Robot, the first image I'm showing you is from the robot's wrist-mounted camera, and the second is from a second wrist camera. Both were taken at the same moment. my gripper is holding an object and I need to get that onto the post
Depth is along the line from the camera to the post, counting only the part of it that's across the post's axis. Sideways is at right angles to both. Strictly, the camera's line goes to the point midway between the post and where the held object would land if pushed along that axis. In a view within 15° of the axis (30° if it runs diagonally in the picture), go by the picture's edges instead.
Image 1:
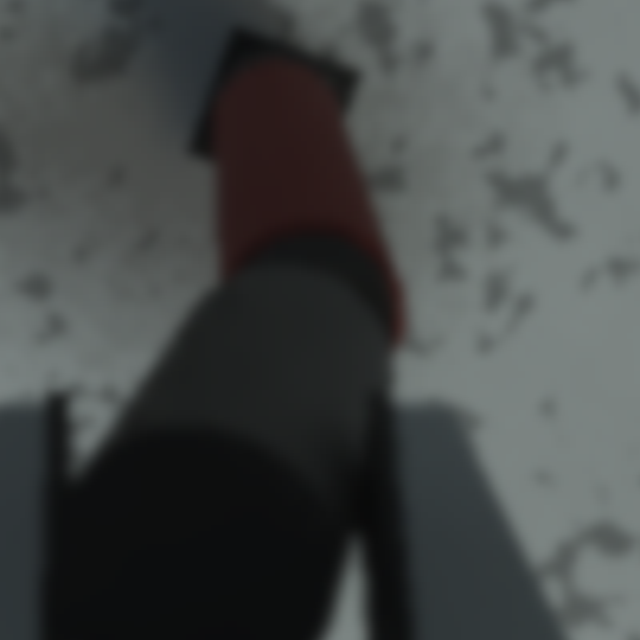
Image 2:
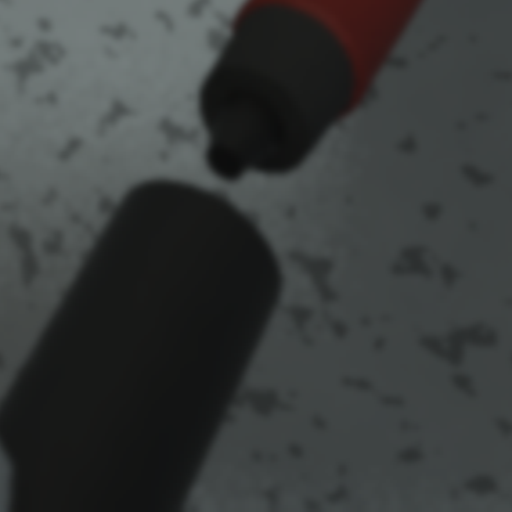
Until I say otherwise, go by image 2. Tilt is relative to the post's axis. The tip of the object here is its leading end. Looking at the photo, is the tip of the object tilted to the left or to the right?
To the left.
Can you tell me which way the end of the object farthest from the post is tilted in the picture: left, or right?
Right
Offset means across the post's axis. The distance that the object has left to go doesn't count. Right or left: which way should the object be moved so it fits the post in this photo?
left
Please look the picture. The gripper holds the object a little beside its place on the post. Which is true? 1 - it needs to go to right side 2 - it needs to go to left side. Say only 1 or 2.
2
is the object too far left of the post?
no
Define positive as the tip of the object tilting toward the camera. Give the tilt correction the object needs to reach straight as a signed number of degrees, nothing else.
-4
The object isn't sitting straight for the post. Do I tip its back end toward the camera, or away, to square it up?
Toward
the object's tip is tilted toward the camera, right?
yes
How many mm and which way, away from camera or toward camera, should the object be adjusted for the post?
1.6 mm toward the camera.
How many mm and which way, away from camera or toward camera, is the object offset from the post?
1.6 mm away from the camera.
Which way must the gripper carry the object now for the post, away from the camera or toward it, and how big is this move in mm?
Toward the camera, 1.6 mm.
